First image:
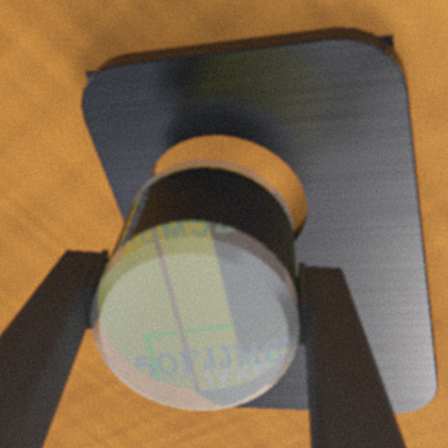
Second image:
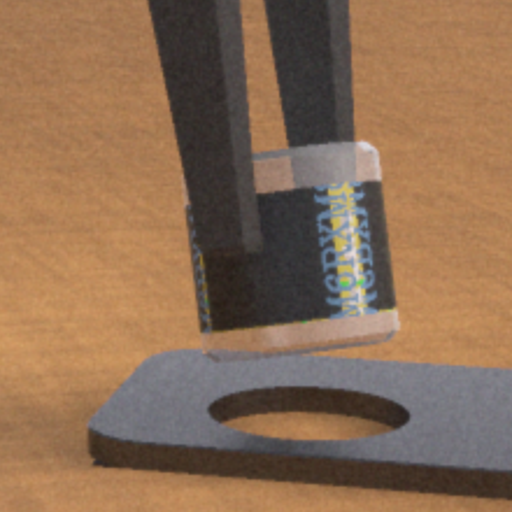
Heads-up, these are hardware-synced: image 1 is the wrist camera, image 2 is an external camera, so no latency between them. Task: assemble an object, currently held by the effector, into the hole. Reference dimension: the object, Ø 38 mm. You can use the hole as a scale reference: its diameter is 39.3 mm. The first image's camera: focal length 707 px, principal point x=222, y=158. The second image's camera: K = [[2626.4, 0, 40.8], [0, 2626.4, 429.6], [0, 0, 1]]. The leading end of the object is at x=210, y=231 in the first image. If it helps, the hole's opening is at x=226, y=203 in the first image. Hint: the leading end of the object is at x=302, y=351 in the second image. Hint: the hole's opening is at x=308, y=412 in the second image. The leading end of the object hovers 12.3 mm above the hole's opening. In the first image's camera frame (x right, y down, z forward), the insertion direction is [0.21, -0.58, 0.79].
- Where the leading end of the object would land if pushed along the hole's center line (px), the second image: x=299, y=412
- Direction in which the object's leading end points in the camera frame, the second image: [0.13, 0.99, 0.05]
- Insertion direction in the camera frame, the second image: [-0.01, 0.96, 0.27]
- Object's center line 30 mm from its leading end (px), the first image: x=197, y=308
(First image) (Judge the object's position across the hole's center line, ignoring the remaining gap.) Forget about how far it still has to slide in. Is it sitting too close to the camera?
Yes
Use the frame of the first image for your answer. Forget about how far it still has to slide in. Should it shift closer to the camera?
No
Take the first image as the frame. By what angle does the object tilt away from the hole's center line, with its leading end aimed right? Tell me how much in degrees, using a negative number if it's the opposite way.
-5
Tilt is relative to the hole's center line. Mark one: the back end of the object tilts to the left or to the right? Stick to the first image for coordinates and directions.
right
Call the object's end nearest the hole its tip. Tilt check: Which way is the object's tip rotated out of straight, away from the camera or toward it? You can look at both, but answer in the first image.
The tip is rotated 14° away from the camera.
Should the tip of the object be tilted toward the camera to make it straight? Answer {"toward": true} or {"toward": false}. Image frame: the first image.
{"toward": true}
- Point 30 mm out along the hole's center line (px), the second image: x=313, y=261
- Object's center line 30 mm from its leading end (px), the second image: x=283, y=196
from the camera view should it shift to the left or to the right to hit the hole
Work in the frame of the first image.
to the right
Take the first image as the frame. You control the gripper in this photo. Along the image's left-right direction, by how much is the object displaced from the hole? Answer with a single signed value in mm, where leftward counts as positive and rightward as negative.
+1.5 mm
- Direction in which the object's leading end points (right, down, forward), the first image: [0.07, -0.39, 0.92]
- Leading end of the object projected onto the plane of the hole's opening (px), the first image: x=221, y=198
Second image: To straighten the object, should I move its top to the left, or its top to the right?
Top to the right
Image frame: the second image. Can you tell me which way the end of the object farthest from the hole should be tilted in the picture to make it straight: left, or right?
Right
